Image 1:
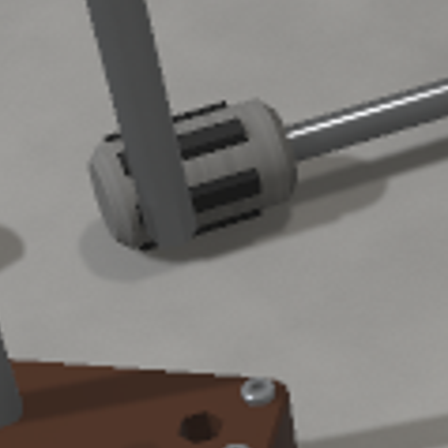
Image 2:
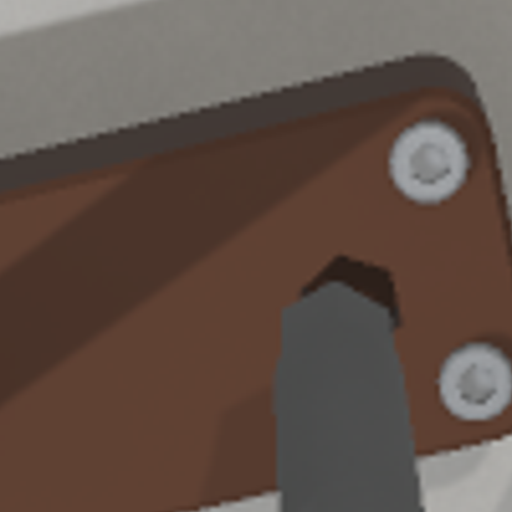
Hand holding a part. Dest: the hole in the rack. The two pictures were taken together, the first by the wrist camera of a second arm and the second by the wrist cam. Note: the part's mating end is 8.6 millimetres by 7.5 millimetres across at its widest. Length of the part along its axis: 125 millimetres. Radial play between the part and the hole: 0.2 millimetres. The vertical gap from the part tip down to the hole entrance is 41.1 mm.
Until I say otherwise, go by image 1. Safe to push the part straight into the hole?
Not yet. Swing the part's back end 5.9° away from the camera, pivoting on its tip. Twist it 13.5° counterclockwise, as seen from its back end. Shift the part 0.19 cm left and 0.48 cm towards the camera. Then slide it straight in.
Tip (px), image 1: (173, 233)
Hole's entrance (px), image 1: (200, 427)
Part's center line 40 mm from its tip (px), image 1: (126, 42)
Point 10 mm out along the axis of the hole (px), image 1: (192, 388)
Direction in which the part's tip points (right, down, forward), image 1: [0.07, 0.57, 0.82]
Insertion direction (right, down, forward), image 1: [0.06, 0.66, 0.75]
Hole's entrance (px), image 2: (350, 308)
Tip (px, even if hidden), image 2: (334, 339)
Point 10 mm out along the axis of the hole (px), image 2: (350, 330)
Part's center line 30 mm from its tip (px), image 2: (348, 481)
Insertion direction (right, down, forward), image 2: [0.01, -0.40, 0.92]
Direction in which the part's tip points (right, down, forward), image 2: [-0.02, -0.50, 0.87]
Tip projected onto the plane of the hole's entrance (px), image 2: (336, 246)
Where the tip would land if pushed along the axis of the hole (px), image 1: (207, 408)
